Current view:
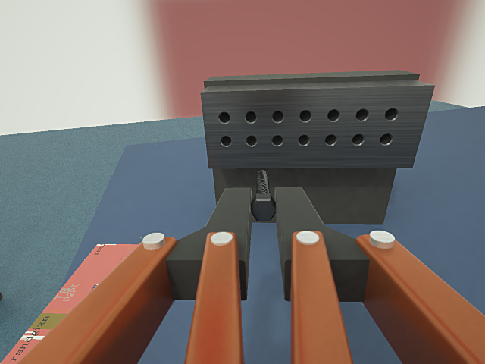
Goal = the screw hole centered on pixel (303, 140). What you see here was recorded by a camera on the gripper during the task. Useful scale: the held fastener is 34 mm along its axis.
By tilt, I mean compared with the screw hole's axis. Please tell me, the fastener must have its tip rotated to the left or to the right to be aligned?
To the right.

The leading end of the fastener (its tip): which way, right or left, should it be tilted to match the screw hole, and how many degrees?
Right, 3°

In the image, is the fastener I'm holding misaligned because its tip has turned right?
No

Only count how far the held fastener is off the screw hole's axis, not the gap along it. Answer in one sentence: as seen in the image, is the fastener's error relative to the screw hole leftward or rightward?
Its error is leftward.

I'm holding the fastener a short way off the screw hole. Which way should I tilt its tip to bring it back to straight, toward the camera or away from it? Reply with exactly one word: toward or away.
toward
